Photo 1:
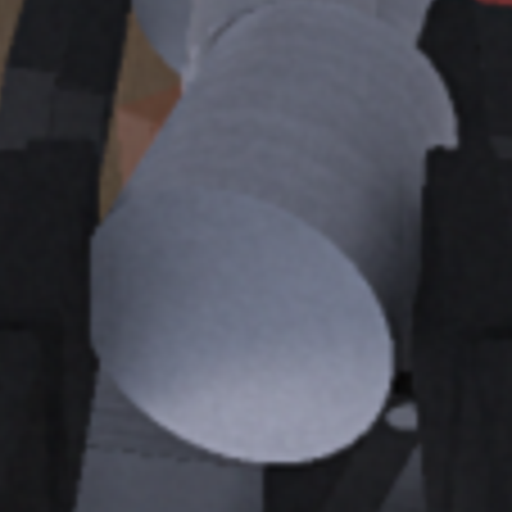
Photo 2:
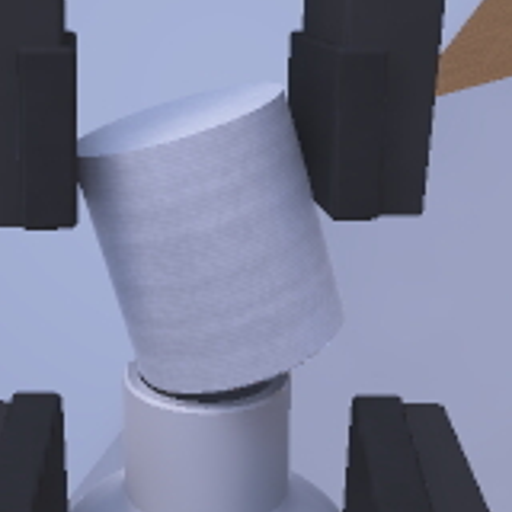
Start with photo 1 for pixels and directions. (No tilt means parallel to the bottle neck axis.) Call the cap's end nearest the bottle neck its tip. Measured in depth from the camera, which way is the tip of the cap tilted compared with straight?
Away from the camera
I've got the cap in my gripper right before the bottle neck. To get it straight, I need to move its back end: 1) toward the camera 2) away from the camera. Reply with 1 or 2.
2
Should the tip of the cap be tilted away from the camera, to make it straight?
No
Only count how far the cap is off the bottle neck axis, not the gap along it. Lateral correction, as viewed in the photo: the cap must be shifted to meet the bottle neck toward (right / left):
Left
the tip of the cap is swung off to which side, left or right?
right
